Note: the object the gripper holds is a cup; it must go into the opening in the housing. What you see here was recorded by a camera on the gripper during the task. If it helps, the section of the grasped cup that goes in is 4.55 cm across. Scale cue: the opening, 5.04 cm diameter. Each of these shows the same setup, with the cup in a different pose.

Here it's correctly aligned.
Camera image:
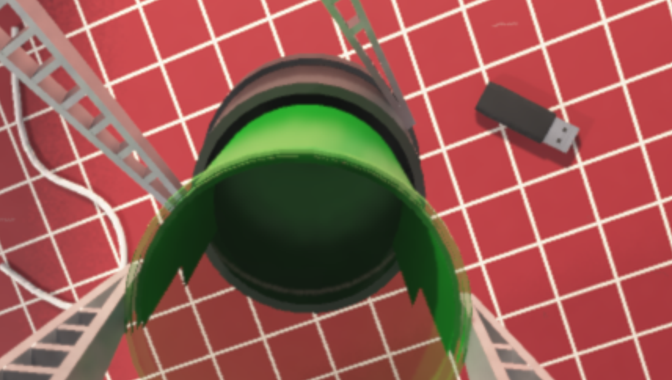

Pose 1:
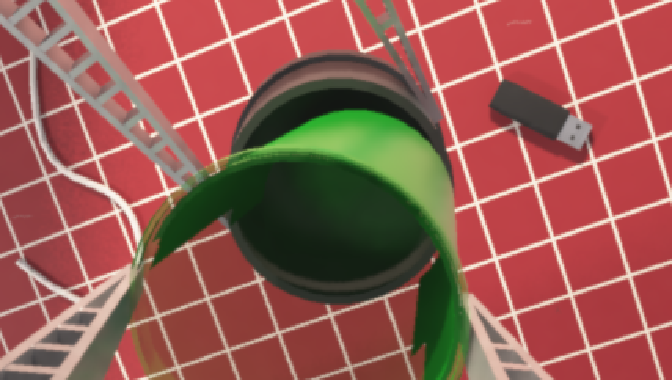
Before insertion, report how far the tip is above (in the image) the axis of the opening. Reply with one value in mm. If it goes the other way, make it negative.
-1.5
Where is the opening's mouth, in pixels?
(338, 196)
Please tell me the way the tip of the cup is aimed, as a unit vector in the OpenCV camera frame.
[0.18, -0.38, 0.91]
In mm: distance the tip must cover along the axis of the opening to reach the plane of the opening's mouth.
Unclear when looking along the axis: roughly 0 to 13 mm. A look from the side would settle it.

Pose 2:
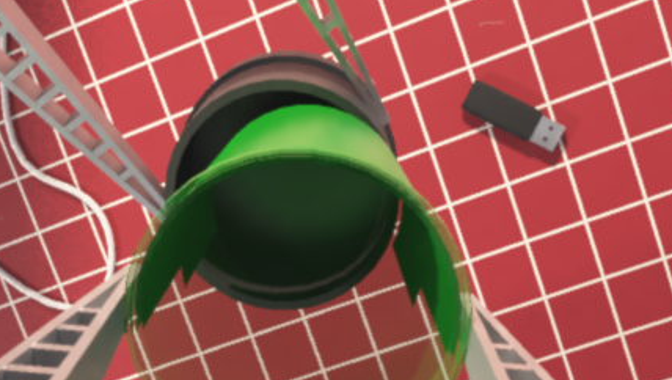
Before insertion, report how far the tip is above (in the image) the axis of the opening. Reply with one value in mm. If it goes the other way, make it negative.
-0.6
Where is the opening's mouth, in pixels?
(281, 200)
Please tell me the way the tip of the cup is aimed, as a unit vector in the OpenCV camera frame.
[0.02, -0.40, 0.92]
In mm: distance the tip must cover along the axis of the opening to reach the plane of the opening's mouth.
Unclear when looking along the axis: roughly 0 to 7 mm. A look from the side would settle it.

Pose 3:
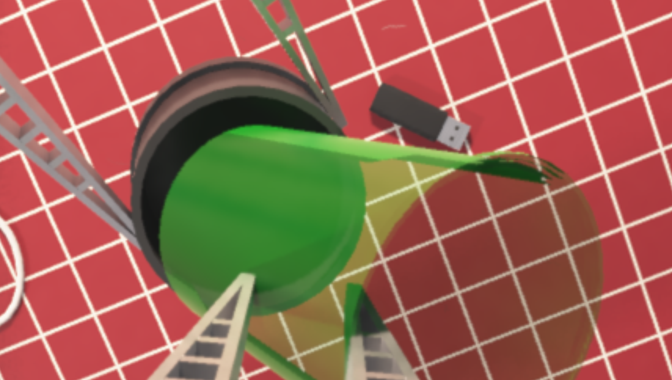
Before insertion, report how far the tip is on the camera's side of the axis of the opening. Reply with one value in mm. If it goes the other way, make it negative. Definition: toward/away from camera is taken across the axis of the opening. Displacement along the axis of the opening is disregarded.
-2.2
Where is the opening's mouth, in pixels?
(250, 206)
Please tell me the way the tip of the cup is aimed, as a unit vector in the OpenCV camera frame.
[-0.56, -0.31, 0.77]
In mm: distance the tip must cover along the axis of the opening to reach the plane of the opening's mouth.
Unclear when looking along the axis: roughly 0 to 16 mm. A look from the side would settle it.
